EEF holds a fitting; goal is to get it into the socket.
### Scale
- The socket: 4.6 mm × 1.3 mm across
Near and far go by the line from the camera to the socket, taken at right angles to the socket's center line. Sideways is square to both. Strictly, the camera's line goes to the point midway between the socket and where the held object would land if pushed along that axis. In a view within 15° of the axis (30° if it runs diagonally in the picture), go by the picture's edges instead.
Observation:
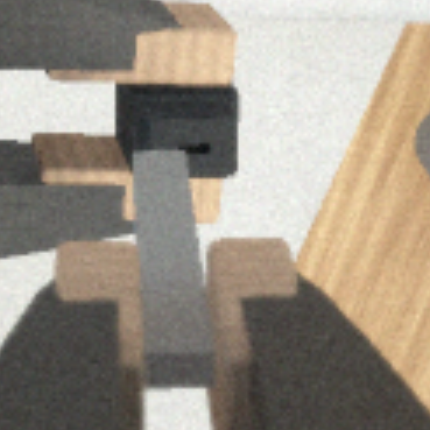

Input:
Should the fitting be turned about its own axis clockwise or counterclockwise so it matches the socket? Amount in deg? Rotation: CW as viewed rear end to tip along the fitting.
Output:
Unclear from this view: probably between 9° clockwise and 20° counterclockwise. A closer look or another angle would help.
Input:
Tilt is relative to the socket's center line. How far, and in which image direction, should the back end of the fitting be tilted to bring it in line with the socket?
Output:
7° to the right
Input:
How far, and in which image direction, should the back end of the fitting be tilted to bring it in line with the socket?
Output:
7° to the right
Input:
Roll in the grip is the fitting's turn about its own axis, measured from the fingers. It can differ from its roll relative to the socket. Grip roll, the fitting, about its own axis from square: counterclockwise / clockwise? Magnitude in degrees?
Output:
Unclear from this view: probably between 11° clockwise and 19° counterclockwise. A closer look or another angle would help.
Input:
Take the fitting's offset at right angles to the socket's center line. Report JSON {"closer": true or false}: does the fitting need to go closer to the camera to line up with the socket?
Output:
{"closer": false}
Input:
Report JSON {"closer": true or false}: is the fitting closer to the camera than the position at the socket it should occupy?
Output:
{"closer": true}
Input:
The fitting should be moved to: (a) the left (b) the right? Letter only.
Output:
b
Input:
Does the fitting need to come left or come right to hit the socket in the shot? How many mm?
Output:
Right, 4.5 mm
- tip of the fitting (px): x=157, y=152
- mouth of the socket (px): x=194, y=149
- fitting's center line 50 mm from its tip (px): x=173, y=319
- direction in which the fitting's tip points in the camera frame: [-0.03, -0.39, 0.92]
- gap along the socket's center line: 5.6 mm
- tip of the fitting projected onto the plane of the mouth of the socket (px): x=150, y=139
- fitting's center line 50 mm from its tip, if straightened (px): x=239, y=309
